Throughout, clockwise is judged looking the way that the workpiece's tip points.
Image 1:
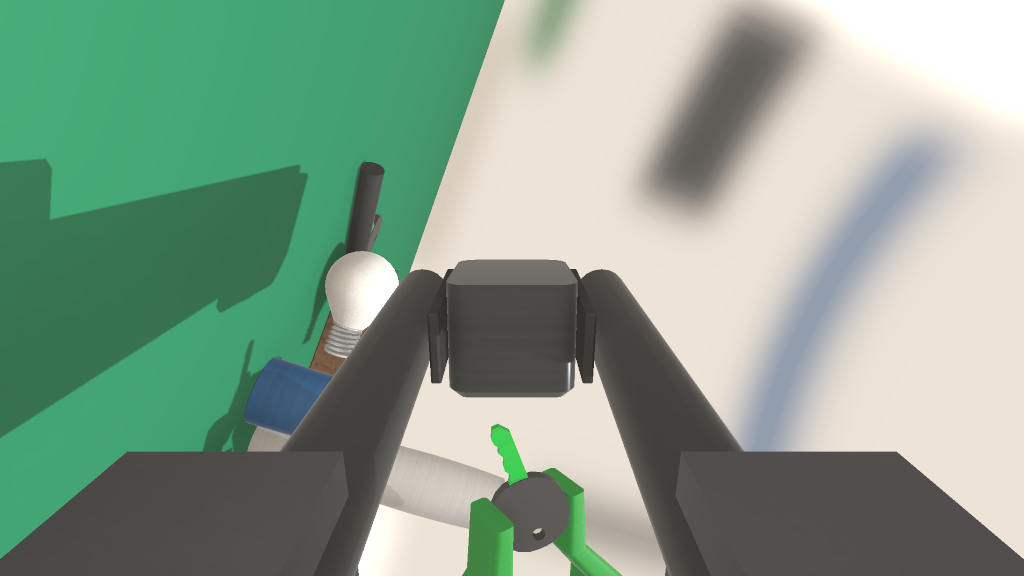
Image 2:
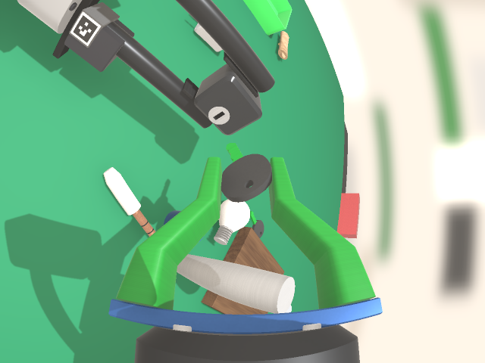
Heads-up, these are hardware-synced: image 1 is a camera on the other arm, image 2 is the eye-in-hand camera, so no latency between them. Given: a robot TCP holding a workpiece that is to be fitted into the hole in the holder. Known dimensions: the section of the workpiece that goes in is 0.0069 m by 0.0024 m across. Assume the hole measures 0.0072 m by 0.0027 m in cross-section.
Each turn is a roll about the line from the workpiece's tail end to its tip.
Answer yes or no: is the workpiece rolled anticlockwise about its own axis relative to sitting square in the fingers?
yes

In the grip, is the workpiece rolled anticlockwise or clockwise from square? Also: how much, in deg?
anticlockwise, 26.4°
